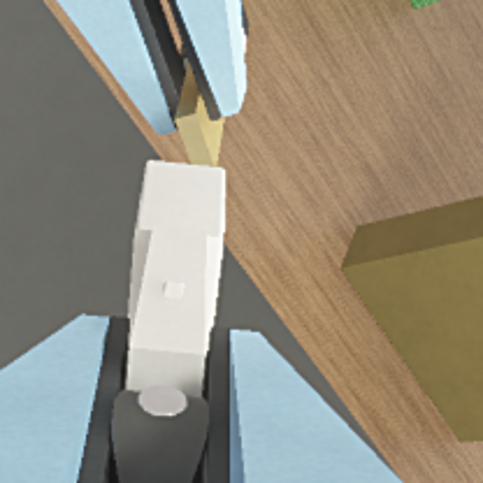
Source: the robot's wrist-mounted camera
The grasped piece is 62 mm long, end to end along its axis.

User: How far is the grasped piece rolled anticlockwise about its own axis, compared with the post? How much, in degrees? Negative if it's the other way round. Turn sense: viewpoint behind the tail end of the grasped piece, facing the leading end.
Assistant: -24
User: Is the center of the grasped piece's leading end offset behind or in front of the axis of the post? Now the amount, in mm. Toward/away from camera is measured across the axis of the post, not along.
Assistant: 0 mm
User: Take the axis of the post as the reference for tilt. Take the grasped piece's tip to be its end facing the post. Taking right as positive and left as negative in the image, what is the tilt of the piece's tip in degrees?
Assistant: -3°
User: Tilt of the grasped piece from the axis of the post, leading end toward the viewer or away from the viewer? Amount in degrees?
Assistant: Away, 1 deg
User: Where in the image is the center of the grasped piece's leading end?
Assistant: [180, 219]
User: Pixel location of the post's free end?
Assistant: [195, 145]
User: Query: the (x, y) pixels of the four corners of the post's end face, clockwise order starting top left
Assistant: [174, 119], [195, 113], [216, 170], [195, 175]
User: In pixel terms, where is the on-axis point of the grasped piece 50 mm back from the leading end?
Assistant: [156, 461]
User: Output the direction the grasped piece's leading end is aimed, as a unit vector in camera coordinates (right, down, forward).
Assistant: [0.02, -0.53, 0.85]
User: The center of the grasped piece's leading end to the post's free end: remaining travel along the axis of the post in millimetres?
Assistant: 24 mm
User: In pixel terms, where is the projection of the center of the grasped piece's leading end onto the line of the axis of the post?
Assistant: [180, 220]
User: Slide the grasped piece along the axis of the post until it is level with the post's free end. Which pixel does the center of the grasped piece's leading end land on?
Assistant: [195, 145]
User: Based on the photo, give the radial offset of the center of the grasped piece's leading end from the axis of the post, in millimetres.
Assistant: 0 mm
